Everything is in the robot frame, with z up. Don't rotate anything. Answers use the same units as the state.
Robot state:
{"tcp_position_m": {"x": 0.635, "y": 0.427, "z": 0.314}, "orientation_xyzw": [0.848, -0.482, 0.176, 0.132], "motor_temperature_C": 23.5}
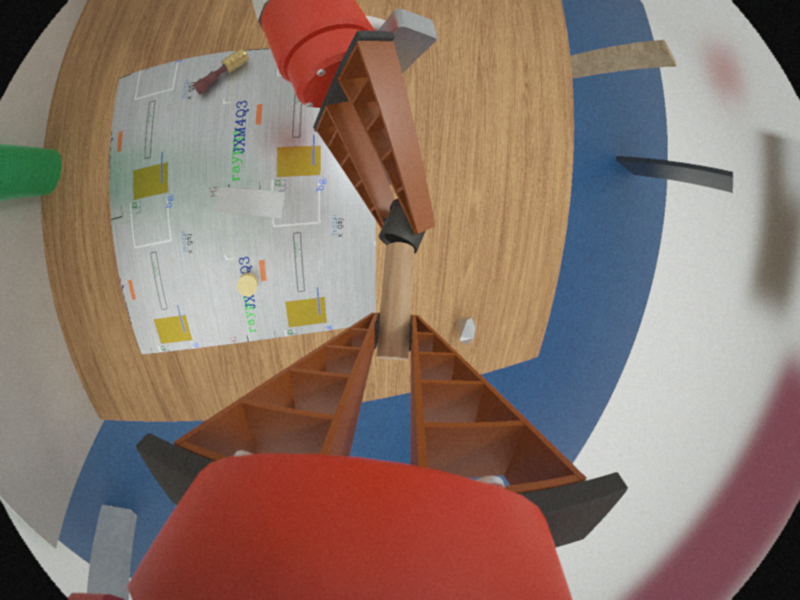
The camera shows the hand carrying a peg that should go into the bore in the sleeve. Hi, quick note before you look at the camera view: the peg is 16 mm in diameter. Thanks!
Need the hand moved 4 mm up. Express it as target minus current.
{"x": 0.000, "y": 0.000, "z": 0.004}
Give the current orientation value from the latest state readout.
[0.848, -0.482, 0.176, 0.132]
